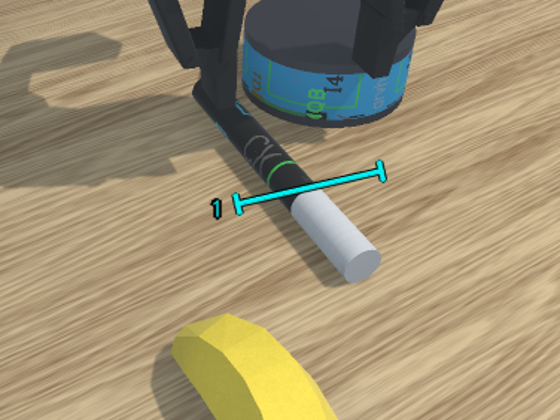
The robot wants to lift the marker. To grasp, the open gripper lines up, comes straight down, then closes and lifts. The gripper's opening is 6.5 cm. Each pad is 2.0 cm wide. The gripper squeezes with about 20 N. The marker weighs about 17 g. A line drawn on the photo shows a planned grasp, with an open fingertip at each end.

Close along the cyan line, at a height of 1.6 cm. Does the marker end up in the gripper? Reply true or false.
false
